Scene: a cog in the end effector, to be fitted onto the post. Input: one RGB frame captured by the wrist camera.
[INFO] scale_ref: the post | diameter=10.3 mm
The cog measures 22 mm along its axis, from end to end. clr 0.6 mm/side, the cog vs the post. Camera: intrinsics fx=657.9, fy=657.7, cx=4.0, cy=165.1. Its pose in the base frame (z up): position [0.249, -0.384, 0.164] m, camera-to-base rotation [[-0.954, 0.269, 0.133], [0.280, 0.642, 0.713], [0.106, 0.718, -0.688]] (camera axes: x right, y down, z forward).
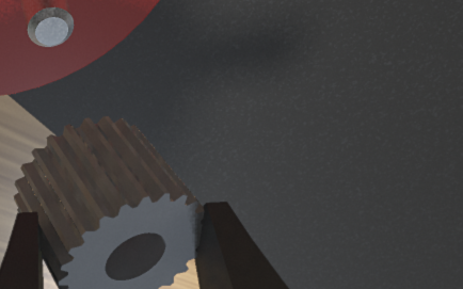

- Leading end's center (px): [82, 176]
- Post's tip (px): [51, 31]
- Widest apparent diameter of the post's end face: 33 px
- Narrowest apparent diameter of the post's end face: 27 px
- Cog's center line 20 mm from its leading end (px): [130, 248]
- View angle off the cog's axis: 48.6°
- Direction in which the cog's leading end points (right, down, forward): [-0.33, -0.61, 0.72]
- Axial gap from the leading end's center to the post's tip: 33 mm
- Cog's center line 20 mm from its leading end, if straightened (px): [103, 260]
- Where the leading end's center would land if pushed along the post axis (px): [55, 72]
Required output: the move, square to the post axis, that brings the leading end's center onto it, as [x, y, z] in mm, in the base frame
[-1.8, -11.2, 0.0]
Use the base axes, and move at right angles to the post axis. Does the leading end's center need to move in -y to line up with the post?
Yes
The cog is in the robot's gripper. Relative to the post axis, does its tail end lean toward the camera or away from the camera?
Toward
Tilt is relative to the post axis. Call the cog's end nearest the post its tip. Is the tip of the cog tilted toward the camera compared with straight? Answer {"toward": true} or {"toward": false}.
{"toward": false}
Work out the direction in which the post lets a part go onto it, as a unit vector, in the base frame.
[0.00, 0.00, -1.00]
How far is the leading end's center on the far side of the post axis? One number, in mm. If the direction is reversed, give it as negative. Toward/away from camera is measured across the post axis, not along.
+11
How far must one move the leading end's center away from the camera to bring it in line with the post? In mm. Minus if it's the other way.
-11
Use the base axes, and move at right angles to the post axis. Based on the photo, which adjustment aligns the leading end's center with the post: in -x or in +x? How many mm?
-x, 2 mm
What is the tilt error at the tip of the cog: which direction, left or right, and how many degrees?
Left, 14.3°
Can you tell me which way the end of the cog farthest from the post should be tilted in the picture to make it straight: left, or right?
Left
